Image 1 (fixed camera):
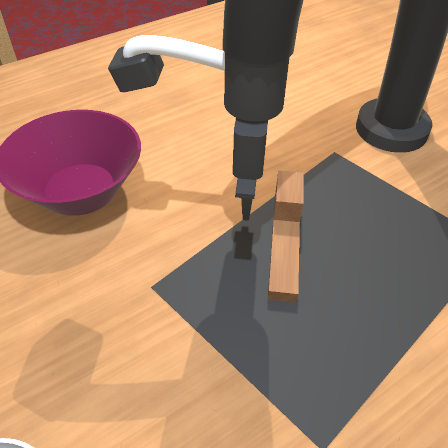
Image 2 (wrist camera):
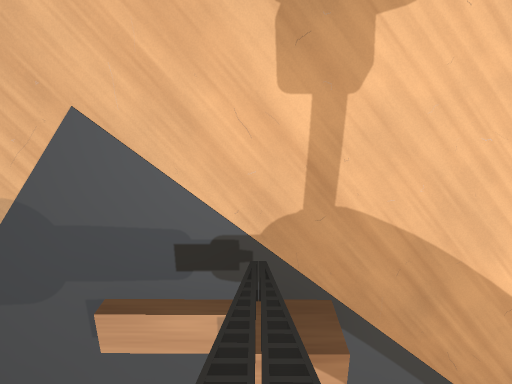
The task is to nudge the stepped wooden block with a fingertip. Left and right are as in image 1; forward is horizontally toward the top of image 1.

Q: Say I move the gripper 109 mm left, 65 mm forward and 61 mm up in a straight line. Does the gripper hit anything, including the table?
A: No
